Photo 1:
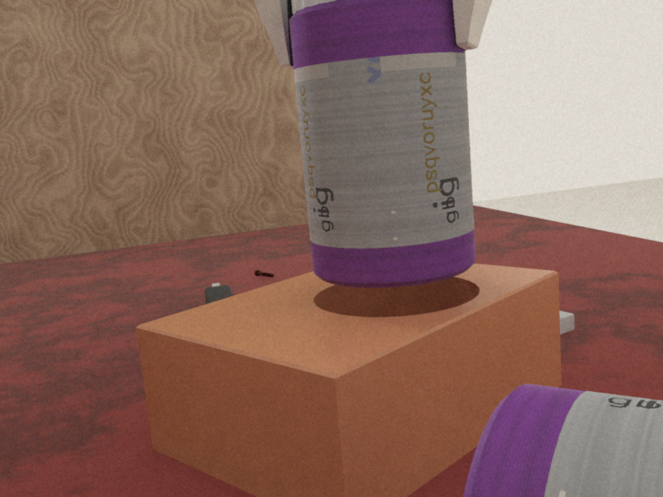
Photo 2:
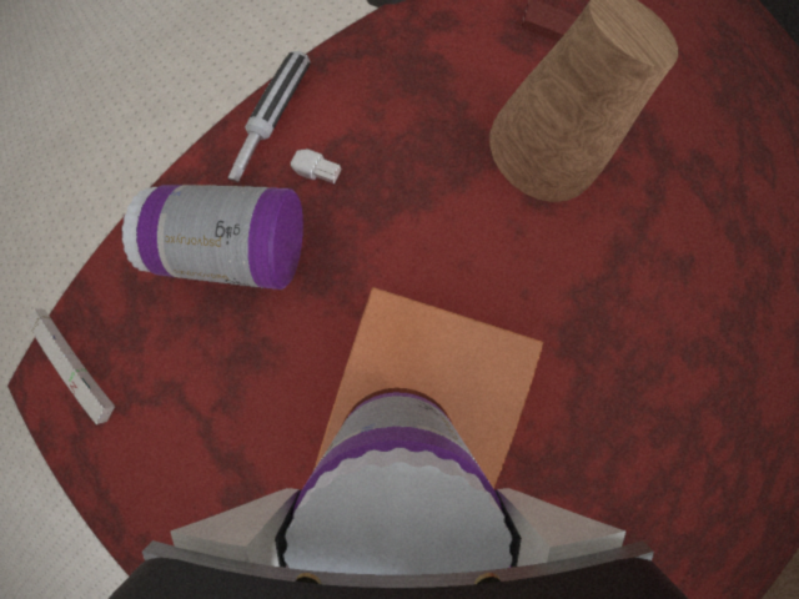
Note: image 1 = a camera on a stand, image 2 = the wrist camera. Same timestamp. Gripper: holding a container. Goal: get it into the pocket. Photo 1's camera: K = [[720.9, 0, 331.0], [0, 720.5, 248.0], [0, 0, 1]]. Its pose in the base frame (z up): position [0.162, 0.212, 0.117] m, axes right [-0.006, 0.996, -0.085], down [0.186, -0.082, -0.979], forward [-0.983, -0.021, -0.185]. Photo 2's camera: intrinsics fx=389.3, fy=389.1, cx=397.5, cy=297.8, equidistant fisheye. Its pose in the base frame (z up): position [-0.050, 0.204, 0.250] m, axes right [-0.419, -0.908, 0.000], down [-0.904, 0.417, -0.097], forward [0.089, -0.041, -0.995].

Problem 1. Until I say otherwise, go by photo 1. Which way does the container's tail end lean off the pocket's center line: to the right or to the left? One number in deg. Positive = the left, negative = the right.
0

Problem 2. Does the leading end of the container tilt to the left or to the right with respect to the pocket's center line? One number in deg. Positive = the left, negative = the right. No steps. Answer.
0

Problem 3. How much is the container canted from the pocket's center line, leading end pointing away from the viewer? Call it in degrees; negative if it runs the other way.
0

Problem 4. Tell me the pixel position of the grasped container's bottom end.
(393, 268)

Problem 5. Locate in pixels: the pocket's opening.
(395, 293)

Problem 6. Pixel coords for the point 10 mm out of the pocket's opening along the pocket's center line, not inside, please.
(393, 267)

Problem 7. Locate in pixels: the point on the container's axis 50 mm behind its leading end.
(383, 134)

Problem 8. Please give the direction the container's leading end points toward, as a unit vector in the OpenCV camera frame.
[0.09, 0.98, 0.19]

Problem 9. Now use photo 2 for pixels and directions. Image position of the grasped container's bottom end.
(397, 450)

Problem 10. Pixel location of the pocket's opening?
(397, 445)

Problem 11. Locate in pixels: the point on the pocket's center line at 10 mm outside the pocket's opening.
(397, 450)

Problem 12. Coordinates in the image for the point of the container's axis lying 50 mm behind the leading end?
(397, 486)

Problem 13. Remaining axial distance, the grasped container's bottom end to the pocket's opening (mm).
9.5 mm

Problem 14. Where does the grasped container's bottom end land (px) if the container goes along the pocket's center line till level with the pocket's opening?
(397, 445)

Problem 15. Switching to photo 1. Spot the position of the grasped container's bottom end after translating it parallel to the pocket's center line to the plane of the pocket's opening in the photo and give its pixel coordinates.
(395, 293)

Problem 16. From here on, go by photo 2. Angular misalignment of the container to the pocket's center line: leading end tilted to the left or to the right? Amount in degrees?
0°

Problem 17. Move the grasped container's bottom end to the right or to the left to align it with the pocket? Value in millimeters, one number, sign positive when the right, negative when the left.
0.0
